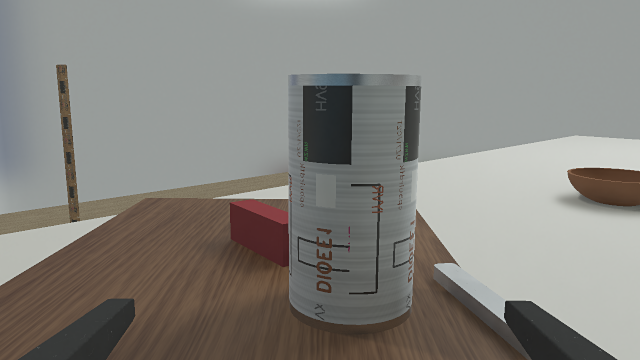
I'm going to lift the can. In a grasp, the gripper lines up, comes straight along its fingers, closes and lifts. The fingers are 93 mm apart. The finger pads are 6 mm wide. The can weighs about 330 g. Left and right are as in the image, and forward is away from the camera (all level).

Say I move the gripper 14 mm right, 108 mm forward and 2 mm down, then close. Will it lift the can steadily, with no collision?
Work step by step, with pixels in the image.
Open fingertips: (251, 211) and (449, 212)
Their height above the table: 59 mm
Way in: clear.
The fingers overlap it by 6 mm from their tips.
They meet a corner or a slope.
That's too steep for friction to hold.
Answer: No.

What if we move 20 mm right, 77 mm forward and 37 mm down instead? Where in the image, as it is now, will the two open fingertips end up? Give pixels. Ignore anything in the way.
(256, 309) and (478, 310)

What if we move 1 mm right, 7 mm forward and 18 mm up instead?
(145, 230) and (504, 232)
